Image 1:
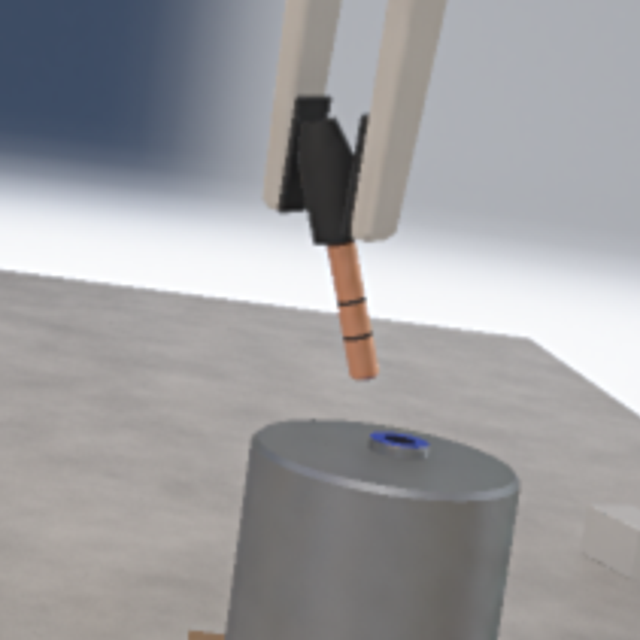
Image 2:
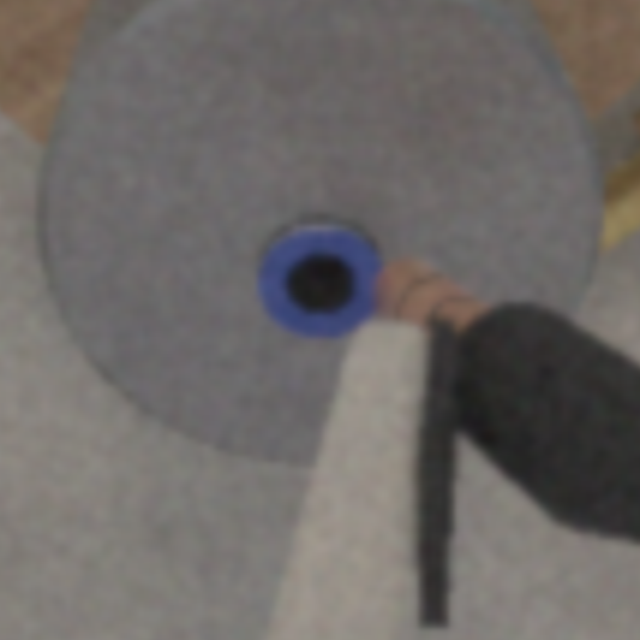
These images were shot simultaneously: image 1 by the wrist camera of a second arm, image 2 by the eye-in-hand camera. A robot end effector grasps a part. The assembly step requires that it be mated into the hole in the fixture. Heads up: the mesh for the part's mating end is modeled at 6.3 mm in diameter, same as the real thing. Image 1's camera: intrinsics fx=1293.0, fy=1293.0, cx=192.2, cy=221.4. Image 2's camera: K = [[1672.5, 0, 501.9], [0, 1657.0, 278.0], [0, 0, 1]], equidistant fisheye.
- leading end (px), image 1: (365, 378)
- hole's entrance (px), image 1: (399, 440)
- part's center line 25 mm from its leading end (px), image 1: (344, 262)
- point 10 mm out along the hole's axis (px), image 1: (406, 393)
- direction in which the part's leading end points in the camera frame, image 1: [0.19, 0.97, 0.11]
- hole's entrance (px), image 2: (321, 283)
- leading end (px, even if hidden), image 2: (404, 290)
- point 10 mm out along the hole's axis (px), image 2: (325, 333)
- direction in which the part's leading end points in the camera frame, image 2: [-0.32, -0.21, 0.92]
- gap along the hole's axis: 12 mm
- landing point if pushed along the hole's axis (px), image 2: (394, 233)
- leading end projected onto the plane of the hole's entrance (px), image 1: (357, 433)

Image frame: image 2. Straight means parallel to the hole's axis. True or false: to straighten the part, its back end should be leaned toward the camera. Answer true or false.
false

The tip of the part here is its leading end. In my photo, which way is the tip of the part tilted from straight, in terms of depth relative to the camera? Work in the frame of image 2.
Away from the camera

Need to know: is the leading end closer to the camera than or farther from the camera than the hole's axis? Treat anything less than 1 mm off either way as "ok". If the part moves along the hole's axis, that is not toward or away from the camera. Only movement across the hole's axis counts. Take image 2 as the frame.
closer

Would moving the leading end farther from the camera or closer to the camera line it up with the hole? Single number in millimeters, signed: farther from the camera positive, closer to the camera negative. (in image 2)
+4

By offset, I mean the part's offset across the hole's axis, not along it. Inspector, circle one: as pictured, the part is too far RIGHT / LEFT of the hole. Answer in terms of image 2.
Right

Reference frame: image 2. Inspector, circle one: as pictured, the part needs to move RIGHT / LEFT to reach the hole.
Left

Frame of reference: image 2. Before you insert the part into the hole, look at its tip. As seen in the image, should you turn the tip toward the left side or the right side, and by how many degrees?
The right side, 12.5 degrees

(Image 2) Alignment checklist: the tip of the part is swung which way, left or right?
left

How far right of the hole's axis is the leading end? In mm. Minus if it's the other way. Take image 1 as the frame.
-9

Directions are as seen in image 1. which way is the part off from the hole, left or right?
left
